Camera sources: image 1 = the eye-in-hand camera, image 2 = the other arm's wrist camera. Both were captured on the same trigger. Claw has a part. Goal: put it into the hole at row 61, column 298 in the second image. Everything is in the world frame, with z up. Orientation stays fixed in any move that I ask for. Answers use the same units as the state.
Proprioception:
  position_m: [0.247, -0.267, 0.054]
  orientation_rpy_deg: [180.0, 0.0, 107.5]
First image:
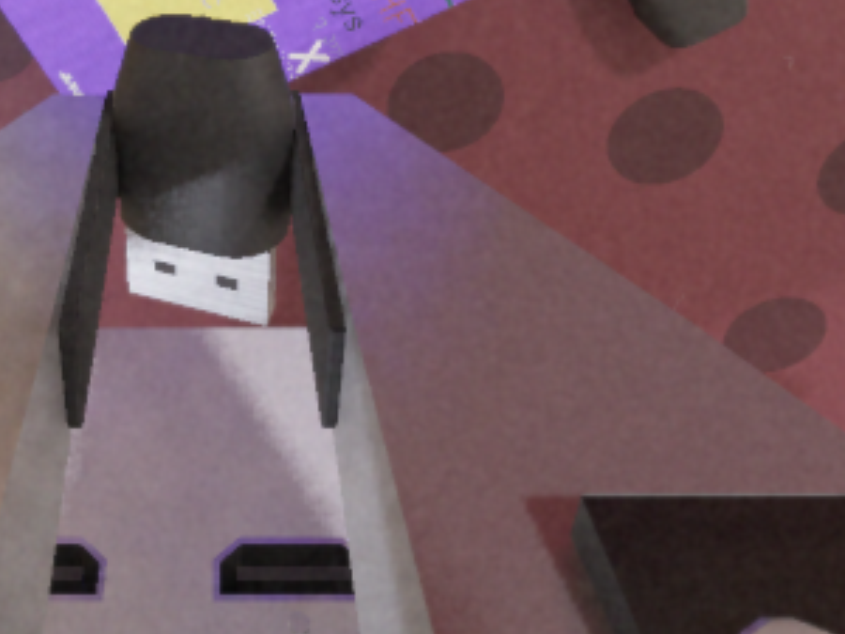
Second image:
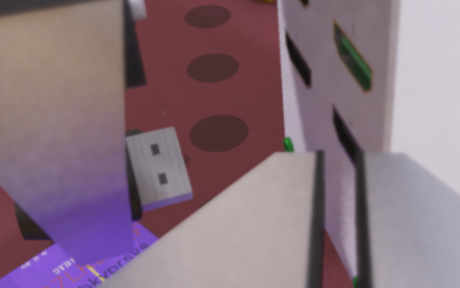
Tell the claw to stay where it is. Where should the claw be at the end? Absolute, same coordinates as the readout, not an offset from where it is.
[0.247, -0.267, 0.054]
